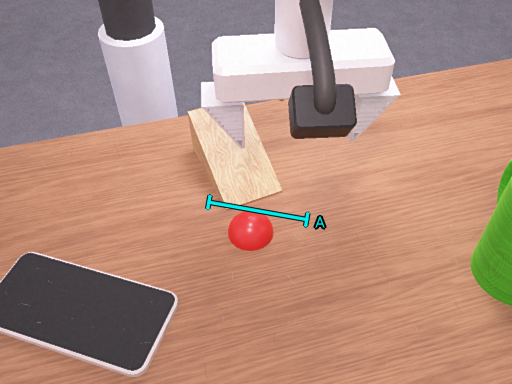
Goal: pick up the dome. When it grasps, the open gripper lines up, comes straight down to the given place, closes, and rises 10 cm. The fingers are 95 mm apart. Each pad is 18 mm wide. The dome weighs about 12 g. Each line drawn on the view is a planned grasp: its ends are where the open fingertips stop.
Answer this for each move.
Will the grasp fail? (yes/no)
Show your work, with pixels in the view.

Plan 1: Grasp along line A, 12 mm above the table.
Open fingertips: [208, 202] and [306, 219]
Way in: clear.
The fingers overlap it by 8 mm from their tips.
They meet a corner or a slope.
That's too steep for friction to hold.
Answer: yes
